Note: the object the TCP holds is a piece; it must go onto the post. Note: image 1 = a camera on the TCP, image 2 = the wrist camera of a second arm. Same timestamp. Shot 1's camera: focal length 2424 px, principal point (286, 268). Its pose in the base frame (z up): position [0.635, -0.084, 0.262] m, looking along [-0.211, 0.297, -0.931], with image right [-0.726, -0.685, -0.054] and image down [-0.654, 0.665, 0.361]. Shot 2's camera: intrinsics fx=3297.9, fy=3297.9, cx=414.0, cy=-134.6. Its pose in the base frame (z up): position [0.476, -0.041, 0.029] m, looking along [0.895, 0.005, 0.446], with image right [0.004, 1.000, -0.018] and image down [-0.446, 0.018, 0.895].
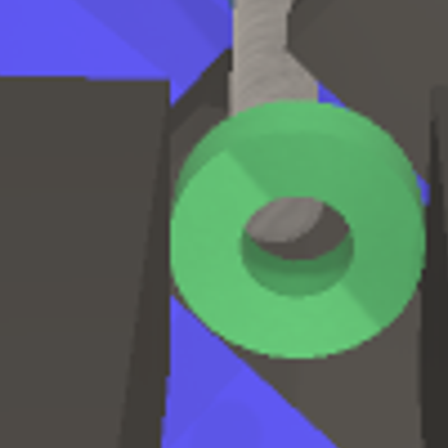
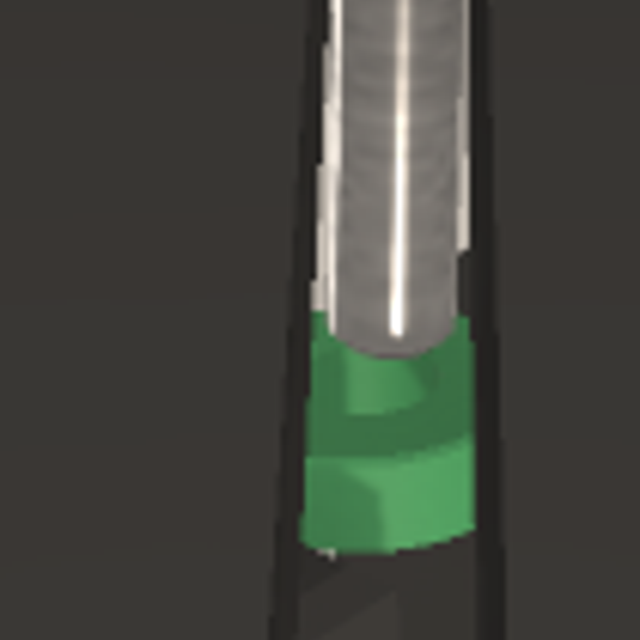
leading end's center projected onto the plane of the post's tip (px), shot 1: (297, 200)
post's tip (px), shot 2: (390, 335)
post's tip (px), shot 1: (275, 202)
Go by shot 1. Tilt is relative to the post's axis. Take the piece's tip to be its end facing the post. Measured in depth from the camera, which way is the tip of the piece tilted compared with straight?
Toward the camera
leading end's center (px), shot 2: (368, 378)
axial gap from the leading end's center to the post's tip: 1.8 mm
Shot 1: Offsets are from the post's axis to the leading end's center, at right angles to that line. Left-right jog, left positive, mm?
1.4 mm
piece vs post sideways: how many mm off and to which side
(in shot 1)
1.4 mm, right
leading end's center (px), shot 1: (297, 211)
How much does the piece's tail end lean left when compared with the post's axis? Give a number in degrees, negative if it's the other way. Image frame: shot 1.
1
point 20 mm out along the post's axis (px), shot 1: (277, 343)
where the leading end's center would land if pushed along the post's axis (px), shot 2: (368, 344)
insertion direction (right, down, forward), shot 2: [0.02, -0.93, -0.37]
